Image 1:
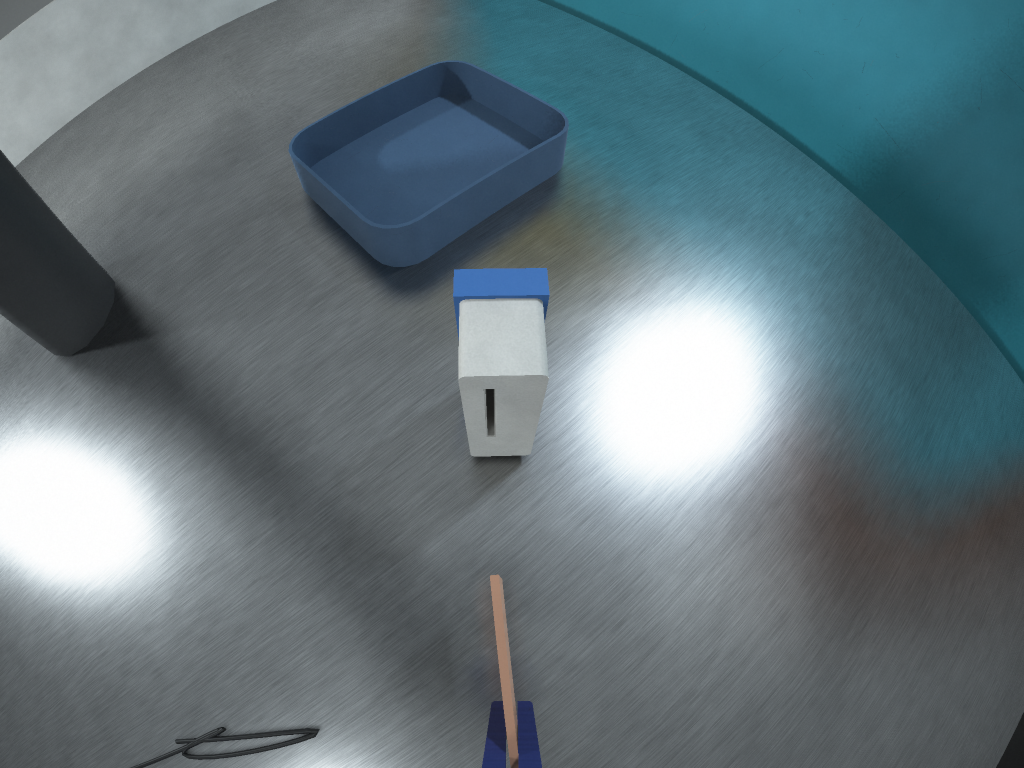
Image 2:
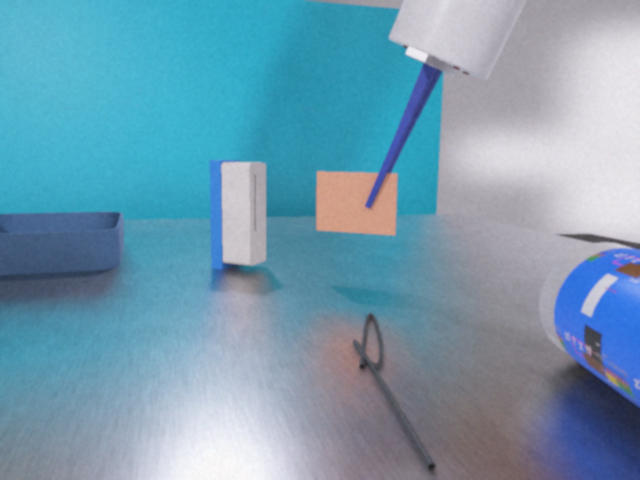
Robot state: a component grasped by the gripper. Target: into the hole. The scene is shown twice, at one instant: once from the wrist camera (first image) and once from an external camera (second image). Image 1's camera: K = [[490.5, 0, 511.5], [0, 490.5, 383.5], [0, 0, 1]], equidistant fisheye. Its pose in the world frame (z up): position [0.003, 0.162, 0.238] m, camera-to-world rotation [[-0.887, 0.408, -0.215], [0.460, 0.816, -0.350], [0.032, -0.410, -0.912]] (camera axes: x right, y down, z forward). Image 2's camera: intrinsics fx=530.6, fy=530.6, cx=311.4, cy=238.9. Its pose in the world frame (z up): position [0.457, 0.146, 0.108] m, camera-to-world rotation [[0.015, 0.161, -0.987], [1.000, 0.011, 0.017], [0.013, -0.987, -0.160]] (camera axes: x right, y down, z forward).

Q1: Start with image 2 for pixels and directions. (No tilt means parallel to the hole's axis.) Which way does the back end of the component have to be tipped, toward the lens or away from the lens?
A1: Toward the lens

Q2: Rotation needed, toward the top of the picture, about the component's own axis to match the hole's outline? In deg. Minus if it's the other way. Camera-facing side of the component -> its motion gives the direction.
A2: 2

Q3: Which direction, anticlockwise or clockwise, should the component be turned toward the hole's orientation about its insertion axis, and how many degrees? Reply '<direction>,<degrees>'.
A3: clockwise,2
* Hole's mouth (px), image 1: [490, 416]
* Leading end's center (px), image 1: [496, 577]
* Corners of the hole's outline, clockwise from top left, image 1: [485, 389], [494, 389], [494, 436], [487, 436]
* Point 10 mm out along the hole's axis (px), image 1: [491, 440]
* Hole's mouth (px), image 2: [255, 203]
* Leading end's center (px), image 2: [317, 201]
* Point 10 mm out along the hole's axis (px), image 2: [265, 203]
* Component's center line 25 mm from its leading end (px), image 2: [344, 202]
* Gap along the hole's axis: 61 mm
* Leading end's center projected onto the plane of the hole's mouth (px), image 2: [255, 197]
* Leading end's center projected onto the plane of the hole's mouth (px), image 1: [492, 411]
